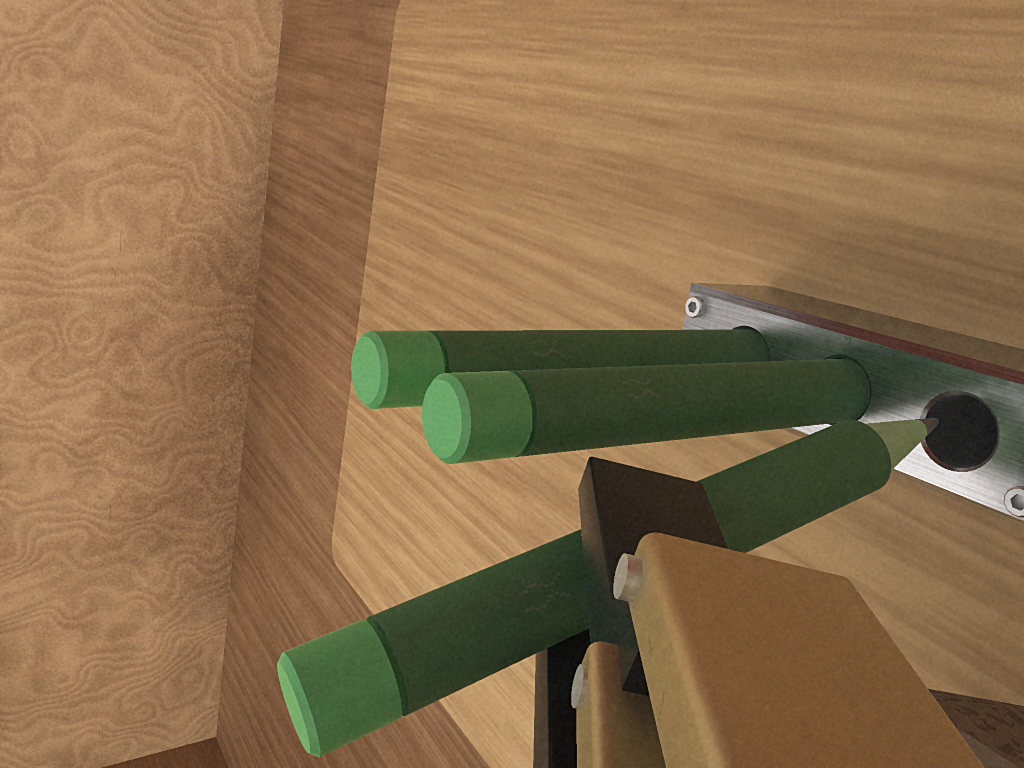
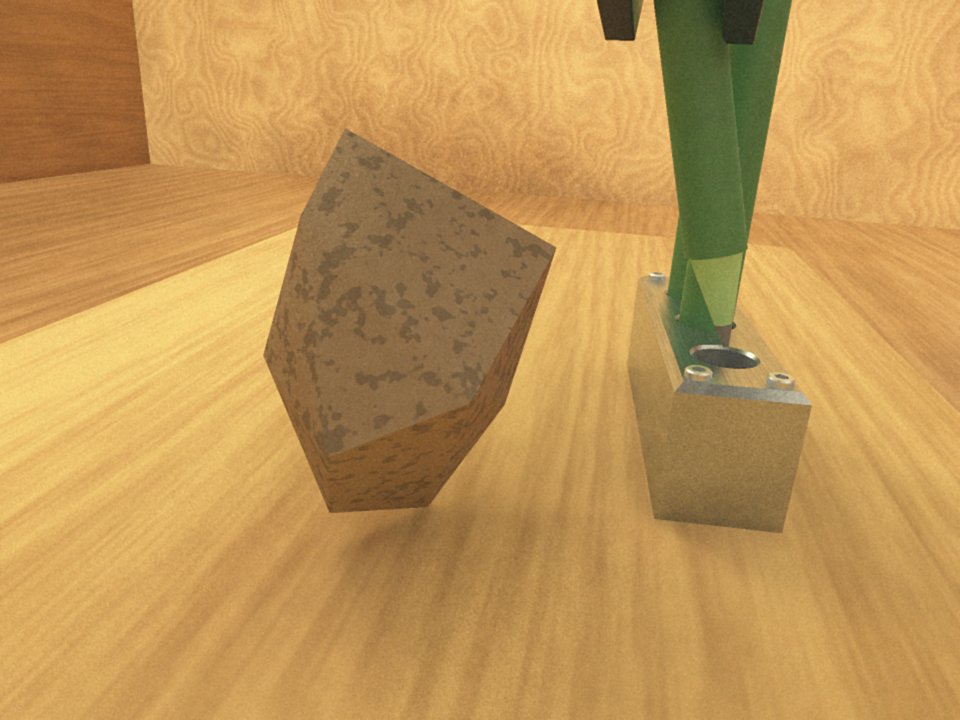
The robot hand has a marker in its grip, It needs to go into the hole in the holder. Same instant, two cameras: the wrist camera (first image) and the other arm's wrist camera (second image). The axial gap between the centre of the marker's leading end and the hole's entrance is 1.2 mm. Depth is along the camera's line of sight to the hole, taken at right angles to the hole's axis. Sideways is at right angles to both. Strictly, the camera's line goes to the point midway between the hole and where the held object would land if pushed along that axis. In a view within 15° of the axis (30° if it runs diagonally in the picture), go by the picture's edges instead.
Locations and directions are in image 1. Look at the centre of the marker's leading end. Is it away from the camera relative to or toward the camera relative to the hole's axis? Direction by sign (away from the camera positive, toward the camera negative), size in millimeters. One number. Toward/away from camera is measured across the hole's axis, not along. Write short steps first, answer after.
Image 1: leading end at (935,421), hole at (957,431)
Image 2: leading end at (725,346), hole at (724,356)
Let g be the gap along the axis, d the offset away from image 1's camera, and s the offset downward in image 1
s ≈ -2.5 mm
In image 1 it looks 3.5 mm out along the axis: 0.47 g + 0.88 d + 0.01 s = 3.5
In image 2 it looks 2.5 mm out along the axis: 0.95 g + 0.24 d - 0.2 s = 2.5
Solving: g = 1.3 mm, d = 3.3 mm
Answer: 3.3
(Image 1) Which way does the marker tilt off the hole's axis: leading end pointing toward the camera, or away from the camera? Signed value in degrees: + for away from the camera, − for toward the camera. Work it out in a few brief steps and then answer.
Leading end at (935,421)
50 mm back along its center line: (754,502)
If it were straight, that would be at (775,440)
The difference has a component of 37.2 px away from the camera
At about 4.69 px/mm, that's 37.2 / 4.69 = 7.9 mm
Its rear end leans asin(7.9 / 50) = 9° that way, so its leading end points toward the camera
Answer: -9
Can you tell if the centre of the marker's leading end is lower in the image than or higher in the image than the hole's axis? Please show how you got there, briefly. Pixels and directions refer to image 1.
Leading end at (935,421), hole at (957,431)
Gap along the axis ≈ 1.2 mm
Pushed straight in, it lands at (939,420)
Its miss has a component of 12.7 px up in the image
Scale that way ≈ 5.03 px/mm
Offset = 12.7 / 5.03 = 2.5 mm
Answer: higher
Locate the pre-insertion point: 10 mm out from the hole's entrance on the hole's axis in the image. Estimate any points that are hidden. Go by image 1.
(930,435)
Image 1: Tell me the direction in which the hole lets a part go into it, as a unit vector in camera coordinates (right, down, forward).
[0.82, -0.04, 0.57]
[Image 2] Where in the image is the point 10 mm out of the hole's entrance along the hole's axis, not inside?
(731,316)
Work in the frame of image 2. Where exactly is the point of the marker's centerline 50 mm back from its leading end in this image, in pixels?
(702,134)
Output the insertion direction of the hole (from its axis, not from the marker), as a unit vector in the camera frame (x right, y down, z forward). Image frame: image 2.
[-0.05, 0.93, 0.35]
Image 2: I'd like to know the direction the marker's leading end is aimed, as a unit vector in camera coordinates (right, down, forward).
[0.19, 0.94, 0.27]
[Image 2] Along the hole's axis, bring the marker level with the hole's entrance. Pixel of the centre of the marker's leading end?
(724,350)
